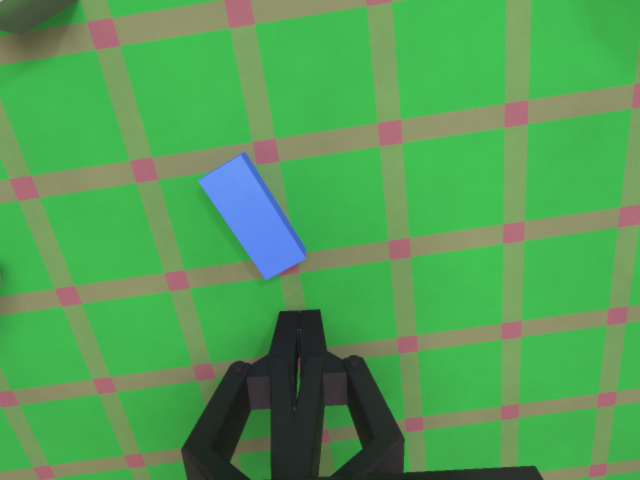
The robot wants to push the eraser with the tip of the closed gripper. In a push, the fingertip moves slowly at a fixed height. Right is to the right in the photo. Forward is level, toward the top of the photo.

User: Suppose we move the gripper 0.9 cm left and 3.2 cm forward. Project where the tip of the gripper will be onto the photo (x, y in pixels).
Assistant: (279, 261)

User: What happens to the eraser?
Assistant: It slides along with almost no turn.

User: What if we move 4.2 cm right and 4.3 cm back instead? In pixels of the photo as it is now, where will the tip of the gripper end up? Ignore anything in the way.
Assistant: (384, 396)

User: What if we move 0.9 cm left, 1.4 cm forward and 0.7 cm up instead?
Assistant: (278, 304)
